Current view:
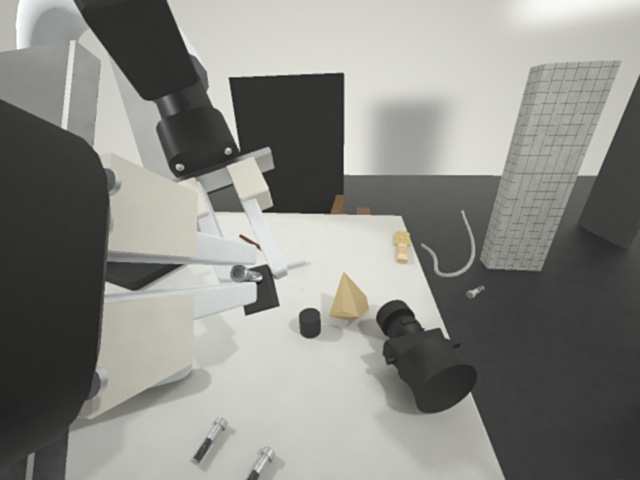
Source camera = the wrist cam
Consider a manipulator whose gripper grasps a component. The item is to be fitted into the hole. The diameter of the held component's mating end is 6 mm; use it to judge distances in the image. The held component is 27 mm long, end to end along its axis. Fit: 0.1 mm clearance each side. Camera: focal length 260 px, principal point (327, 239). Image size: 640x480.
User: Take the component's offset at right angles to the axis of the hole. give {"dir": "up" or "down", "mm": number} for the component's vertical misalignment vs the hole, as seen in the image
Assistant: {"dir": "up", "mm": 1.6}
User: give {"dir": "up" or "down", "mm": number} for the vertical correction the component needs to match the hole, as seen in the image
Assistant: {"dir": "down", "mm": 1.6}
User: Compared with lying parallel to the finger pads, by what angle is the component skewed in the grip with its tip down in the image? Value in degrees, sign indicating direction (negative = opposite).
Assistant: 6
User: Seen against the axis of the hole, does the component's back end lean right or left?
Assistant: left
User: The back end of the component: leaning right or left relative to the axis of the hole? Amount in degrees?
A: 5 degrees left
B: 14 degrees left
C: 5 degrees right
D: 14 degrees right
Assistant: B
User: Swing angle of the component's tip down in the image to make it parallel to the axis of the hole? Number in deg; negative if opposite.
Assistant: 1
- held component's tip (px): (257, 277)
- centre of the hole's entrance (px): (257, 279)
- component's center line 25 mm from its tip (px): (239, 273)
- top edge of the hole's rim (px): (257, 274)
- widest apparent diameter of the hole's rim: 10 px
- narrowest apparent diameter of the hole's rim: 10 px
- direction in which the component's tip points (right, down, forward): [0.14, 0.22, 0.97]
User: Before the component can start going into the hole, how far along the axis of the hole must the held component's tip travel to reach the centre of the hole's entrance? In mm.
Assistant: Unclear from nearly end-on: about 0 to 8 mm. A look from the side would help.
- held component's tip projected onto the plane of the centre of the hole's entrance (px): (257, 277)
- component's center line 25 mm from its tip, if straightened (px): (250, 273)
